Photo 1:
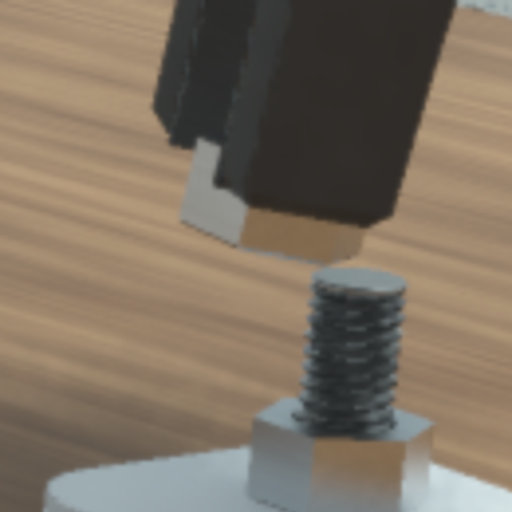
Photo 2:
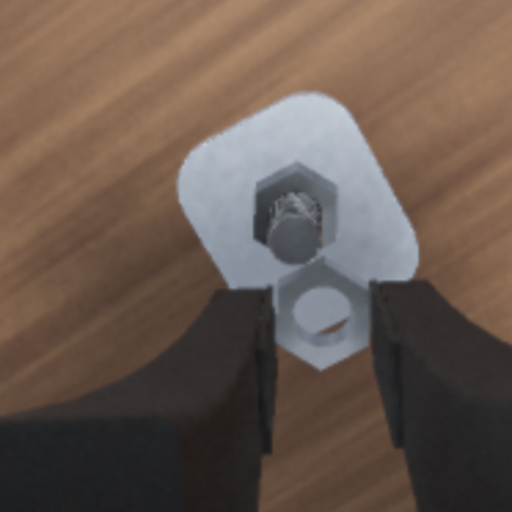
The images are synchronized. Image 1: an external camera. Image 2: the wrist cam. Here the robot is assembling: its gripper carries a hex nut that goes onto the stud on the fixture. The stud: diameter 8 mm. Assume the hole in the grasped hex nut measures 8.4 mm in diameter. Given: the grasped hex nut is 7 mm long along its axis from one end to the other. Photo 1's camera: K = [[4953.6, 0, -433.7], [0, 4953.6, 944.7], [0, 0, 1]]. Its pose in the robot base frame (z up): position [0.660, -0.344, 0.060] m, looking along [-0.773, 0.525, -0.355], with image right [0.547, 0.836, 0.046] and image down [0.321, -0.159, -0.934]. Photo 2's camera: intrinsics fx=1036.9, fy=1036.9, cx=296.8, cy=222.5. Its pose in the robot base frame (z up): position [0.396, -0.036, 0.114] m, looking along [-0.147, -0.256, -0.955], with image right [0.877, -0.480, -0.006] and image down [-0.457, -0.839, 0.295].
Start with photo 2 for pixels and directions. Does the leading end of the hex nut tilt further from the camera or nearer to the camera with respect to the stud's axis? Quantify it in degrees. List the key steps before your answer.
If it were straight, the hex nut would be seen about 22° from end-on
It's seen about 13° from end-on
Its back end leans 22 - 13 = 9° nearer to the camera, so its leading end points further from the camera
=> 9° further
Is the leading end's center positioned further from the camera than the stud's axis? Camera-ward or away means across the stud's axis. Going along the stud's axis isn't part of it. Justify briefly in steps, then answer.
Photo 2: leading end at (321, 306), stud at (294, 241)
Photo 1: leading end at (268, 240), stud at (359, 277)
Let g be the gap along the axis, d the offset away from photo 2's camera, and s the offset to the right in photo 2
s ≈ 3.8 mm
In photo 2 it looks 9.2 mm out along the axis: 0.31 g + 0.95 d - 0.04 s = 9.2
In photo 1 it looks 2.3 mm out along the axis: 0.98 g - 0.06 d - 0.21 s = 2.3
Solving: g = 3.7 mm, d = 8.6 mm
=> yes
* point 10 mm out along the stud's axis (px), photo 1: (372, 153)
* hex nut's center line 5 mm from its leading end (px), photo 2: (322, 314)
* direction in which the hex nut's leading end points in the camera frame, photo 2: [0.00, -0.14, 0.99]
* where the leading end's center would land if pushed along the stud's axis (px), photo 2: (321, 297)
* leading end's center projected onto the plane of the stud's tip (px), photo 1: (263, 286)
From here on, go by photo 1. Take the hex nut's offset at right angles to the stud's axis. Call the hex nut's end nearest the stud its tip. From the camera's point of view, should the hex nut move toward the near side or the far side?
Toward the far side.
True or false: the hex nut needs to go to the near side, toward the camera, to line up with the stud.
False
